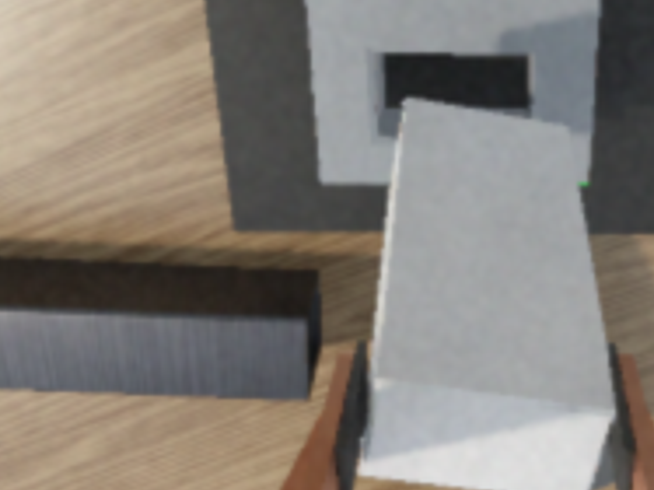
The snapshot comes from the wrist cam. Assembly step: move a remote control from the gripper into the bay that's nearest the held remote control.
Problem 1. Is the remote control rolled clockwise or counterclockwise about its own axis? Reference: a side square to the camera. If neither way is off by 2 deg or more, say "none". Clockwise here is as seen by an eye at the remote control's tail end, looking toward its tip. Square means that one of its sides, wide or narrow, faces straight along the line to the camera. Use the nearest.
clockwise
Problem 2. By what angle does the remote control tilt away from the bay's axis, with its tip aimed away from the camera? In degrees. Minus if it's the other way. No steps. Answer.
-5
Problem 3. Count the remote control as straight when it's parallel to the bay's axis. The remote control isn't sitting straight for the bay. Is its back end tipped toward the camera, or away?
Away
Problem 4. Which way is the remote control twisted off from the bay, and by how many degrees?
Clockwise, 11°
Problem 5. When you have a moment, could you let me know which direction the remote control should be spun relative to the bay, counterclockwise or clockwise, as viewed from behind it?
Counterclockwise
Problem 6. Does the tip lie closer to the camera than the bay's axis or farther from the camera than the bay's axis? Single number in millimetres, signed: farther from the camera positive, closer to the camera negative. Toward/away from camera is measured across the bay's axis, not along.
3.0
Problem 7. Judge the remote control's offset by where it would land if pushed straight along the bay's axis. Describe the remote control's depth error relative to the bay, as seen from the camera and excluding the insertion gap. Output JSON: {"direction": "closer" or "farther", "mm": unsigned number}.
{"direction": "farther", "mm": 3.0}
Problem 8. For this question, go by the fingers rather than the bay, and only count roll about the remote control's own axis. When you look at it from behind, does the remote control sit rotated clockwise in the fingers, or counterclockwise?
clockwise
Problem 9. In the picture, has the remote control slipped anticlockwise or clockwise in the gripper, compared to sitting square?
clockwise
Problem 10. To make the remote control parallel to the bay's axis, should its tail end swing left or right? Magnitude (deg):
2 deg left
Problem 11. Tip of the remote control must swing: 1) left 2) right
2
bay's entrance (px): (454, 98)
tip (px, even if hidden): (478, 149)
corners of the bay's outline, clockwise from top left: (373, 53), (534, 55), (531, 140), (377, 138)
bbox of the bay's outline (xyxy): [373, 53, 534, 140]
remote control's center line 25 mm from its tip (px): (480, 209)
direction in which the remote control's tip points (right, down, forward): [-0.04, -0.56, 0.82]
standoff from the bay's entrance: 22.4 mm
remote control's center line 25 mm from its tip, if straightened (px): (477, 200)
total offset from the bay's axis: 6.9 mm
